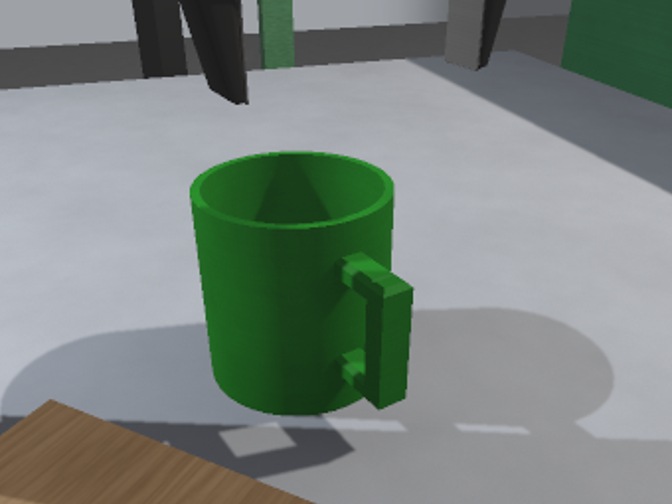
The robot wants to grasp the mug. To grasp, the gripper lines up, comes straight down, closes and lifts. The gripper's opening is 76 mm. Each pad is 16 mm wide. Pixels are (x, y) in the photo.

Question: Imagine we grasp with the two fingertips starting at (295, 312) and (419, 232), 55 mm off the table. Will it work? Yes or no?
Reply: Yes
